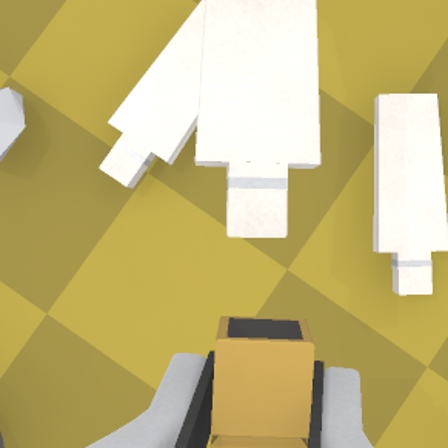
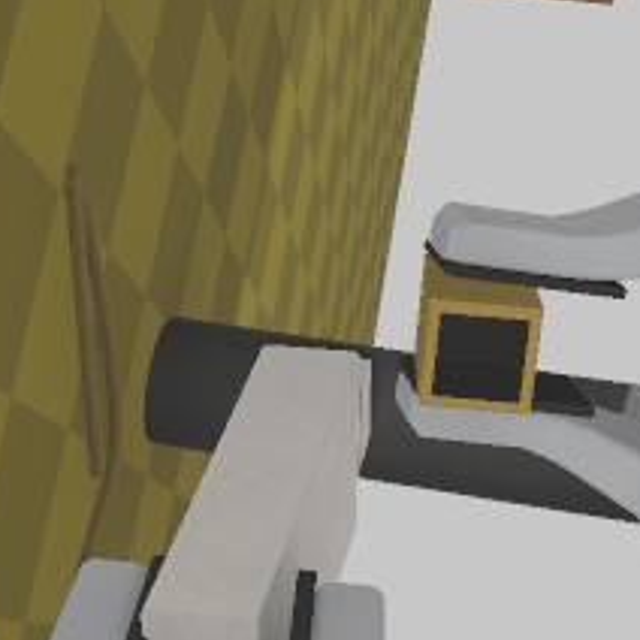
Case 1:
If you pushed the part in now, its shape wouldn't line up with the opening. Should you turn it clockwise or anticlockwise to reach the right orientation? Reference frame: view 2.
Turn it clockwise.
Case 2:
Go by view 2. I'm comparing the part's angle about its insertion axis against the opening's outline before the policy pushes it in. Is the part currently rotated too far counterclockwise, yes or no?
Yes.
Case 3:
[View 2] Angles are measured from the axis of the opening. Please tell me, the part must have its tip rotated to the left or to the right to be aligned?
To the left.
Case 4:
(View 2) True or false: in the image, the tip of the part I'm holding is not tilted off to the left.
True
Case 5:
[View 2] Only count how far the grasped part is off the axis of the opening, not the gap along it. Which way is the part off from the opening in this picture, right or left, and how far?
Left, 20.2 mm
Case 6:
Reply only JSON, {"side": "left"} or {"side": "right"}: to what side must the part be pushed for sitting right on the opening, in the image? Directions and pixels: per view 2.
{"side": "right"}
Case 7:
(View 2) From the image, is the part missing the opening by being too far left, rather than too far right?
Yes
